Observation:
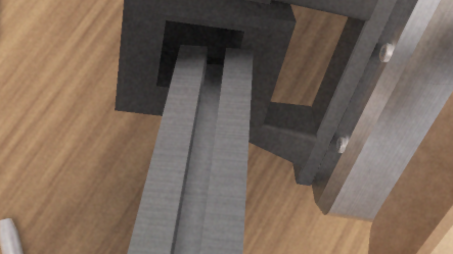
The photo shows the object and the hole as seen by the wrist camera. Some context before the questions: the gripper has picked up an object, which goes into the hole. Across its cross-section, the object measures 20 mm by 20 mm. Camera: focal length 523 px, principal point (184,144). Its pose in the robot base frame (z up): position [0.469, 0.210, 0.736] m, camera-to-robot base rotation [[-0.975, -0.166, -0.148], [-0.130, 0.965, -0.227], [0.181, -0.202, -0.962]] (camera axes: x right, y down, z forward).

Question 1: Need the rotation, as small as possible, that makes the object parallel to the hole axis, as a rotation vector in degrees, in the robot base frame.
[1, -4, 6]

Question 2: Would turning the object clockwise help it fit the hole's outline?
Yes.

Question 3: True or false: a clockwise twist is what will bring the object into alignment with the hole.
True

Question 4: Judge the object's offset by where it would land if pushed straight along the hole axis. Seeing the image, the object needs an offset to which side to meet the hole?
The left

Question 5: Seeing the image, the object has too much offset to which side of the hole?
The right

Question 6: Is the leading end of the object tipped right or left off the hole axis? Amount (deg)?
Right, 7°

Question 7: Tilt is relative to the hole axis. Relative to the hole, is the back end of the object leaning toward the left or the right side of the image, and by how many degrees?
Toward the left side, 7 degrees

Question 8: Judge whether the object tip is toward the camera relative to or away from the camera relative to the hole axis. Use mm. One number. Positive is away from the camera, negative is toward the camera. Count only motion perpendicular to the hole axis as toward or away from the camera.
5.4

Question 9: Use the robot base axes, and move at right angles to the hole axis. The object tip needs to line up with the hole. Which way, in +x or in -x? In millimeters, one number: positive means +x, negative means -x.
5.8

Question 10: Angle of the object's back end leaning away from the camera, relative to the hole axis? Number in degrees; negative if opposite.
-1

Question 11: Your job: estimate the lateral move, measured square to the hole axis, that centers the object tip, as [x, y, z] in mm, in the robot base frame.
[5.8, -2.3, 3.1]

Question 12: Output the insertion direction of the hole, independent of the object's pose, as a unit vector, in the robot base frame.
[0.00, -0.81, -0.59]
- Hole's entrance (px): (198,59)
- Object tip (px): (215,77)
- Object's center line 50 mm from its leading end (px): (196,206)
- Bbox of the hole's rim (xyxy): [156, 20, 244, 95]
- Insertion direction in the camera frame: [0.00, -0.66, 0.75]
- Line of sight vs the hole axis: 32°
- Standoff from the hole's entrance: 1.5 mm
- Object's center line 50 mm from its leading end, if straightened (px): (225,208)
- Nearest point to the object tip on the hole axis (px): (198,62)
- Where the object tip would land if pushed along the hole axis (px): (215,74)
